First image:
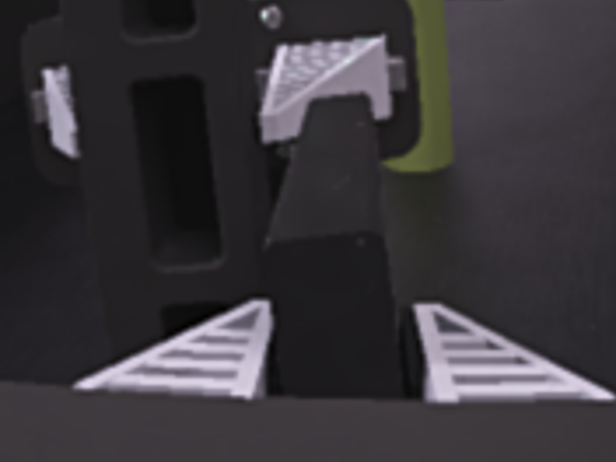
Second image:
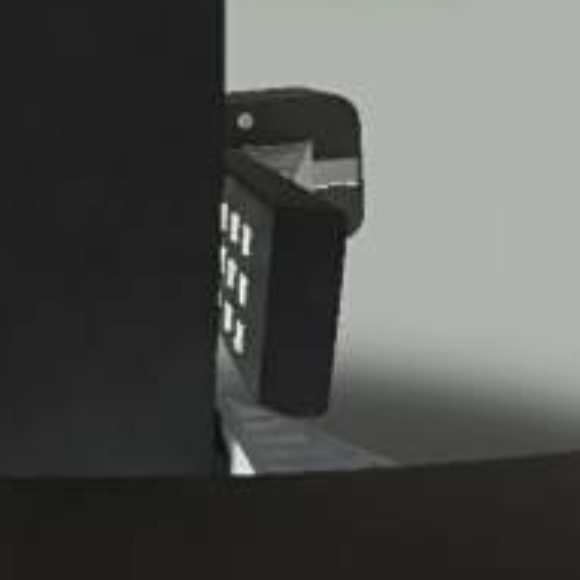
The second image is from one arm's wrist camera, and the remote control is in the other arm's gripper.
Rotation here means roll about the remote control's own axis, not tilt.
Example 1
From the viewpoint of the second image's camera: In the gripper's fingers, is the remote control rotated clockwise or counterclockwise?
Clockwise

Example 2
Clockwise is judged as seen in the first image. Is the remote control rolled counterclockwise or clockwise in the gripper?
Counterclockwise
